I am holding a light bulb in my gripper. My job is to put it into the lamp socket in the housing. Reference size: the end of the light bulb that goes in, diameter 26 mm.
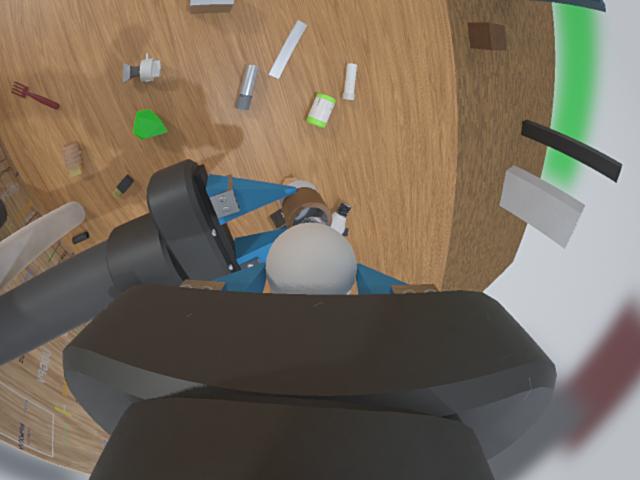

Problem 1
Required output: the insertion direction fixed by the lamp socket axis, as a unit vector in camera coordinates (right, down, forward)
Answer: [-0.28, -0.56, 0.77]

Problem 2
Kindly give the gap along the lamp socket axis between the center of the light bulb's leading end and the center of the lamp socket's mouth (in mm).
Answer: 9.4 mm

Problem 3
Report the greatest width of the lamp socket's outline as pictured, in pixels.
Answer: 36 px

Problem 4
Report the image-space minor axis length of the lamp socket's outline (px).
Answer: 29 px

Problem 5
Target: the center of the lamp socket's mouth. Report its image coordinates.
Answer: [310, 223]

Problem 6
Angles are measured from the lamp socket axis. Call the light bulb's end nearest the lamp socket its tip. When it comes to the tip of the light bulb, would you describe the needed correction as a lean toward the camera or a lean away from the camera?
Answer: Toward

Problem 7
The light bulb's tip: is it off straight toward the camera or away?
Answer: Away, by 21°.

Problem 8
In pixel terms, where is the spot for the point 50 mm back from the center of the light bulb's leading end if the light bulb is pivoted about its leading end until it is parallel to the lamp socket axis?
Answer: [336, 282]

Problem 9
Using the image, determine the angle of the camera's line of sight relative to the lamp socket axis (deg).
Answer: 36 degrees

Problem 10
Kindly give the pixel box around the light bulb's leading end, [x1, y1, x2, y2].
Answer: [297, 217, 330, 248]

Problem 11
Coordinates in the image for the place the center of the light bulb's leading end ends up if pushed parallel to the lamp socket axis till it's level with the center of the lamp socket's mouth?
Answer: [310, 226]

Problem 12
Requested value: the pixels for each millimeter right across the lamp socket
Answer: 1.4

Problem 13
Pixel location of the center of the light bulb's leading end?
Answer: [313, 233]

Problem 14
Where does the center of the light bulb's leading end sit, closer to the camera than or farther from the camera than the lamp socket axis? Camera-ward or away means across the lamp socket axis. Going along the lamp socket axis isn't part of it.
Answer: Farther

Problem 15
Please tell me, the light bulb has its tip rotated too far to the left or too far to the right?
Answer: Too far to the right.

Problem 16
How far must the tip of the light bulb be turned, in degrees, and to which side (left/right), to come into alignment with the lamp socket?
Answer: 9 degrees, left

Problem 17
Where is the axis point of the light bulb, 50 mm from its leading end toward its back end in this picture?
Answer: [311, 263]

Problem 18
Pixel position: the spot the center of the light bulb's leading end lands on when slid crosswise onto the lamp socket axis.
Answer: [313, 230]
